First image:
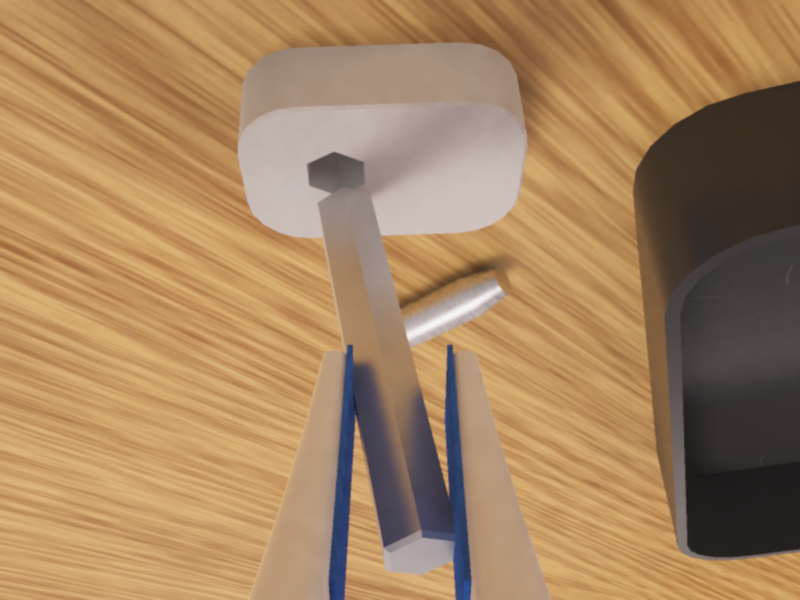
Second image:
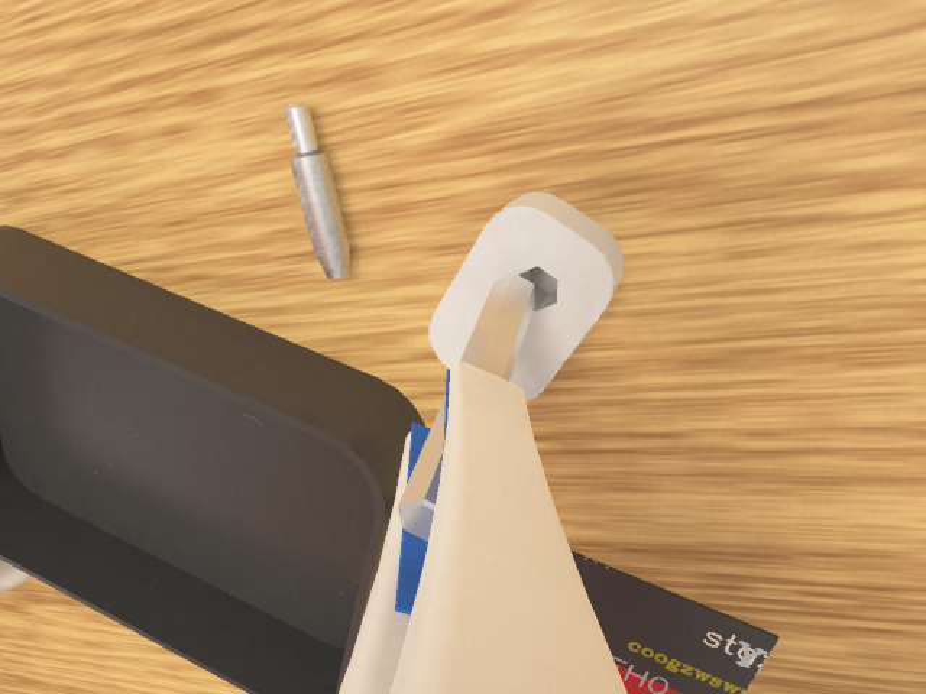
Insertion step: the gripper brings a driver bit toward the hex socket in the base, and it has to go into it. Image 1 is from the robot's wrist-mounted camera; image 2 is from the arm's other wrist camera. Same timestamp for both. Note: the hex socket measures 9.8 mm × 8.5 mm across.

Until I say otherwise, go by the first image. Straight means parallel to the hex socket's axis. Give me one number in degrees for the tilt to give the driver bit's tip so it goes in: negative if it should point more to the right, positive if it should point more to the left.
-7.5°

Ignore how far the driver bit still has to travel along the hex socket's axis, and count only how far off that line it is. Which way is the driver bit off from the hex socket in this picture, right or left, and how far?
Right, 1 mm

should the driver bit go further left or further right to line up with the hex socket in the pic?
further left

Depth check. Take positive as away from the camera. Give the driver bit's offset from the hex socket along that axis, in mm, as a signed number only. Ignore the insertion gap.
+3

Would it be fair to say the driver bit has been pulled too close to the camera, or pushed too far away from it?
pushed

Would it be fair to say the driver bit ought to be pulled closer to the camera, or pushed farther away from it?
pulled

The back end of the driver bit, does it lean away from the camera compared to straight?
No
